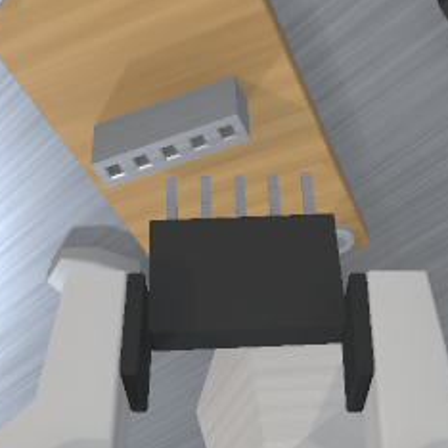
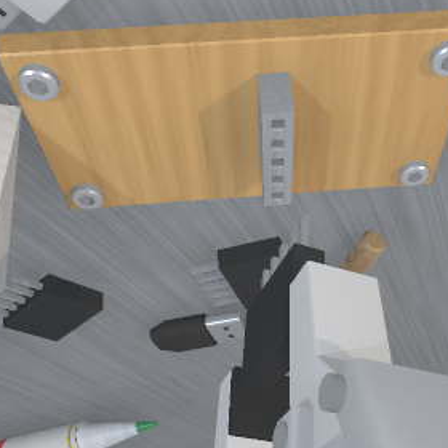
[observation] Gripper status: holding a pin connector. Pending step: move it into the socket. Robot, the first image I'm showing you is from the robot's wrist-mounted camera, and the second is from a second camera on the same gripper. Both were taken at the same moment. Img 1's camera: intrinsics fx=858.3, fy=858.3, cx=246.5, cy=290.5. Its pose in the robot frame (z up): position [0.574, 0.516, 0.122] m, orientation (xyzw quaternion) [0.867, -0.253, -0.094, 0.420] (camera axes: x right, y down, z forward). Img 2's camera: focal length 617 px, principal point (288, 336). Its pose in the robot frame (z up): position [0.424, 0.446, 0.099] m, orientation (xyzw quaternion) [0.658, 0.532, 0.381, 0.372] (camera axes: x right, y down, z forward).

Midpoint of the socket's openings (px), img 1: (169, 152)
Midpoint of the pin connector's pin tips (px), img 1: (239, 178)
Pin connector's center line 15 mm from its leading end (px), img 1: (243, 261)
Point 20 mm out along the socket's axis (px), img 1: (168, 243)
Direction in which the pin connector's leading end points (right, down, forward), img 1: [-0.05, -0.86, 0.51]
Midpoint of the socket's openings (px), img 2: (277, 163)
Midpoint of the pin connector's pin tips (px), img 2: (284, 245)
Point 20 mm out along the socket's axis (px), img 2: (288, 248)
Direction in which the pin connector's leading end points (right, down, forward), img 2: [0.03, -0.87, 0.48]
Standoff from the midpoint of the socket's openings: 11.5 mm
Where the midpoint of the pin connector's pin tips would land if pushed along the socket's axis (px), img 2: (278, 201)
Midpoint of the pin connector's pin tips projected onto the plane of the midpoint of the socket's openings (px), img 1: (236, 128)

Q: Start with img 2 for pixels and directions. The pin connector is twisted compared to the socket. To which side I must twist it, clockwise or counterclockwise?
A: Counterclockwise

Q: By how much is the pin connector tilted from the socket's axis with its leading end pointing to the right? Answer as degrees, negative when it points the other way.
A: 8

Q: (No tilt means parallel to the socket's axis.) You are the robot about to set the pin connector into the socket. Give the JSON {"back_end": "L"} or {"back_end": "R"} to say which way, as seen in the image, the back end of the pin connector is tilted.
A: {"back_end": "L"}

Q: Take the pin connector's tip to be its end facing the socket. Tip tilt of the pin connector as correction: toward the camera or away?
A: As correction, the tip should be tilted 4° toward the camera.

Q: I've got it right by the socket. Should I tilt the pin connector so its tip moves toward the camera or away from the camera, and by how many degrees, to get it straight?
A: Tip toward the camera, 4°

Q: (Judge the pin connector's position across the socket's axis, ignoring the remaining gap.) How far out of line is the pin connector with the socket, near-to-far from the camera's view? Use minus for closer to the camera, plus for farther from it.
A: +11.8 mm

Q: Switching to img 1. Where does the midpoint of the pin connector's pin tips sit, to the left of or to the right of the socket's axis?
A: Right
